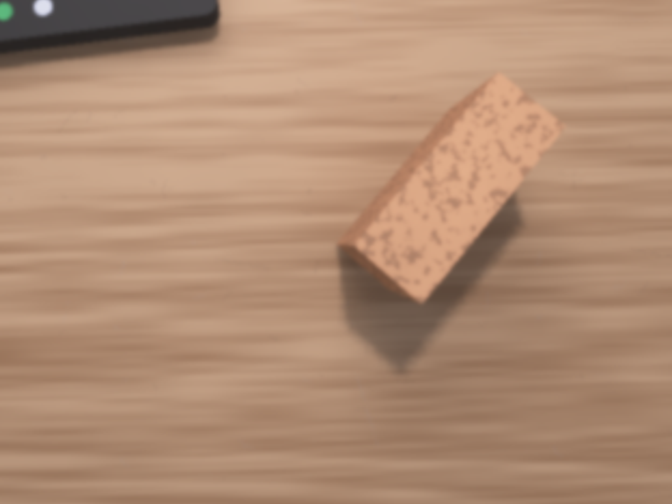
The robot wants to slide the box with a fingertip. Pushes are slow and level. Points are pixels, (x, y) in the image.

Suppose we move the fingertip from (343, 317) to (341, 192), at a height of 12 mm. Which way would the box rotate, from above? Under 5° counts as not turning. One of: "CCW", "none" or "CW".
CW

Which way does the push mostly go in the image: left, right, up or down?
up
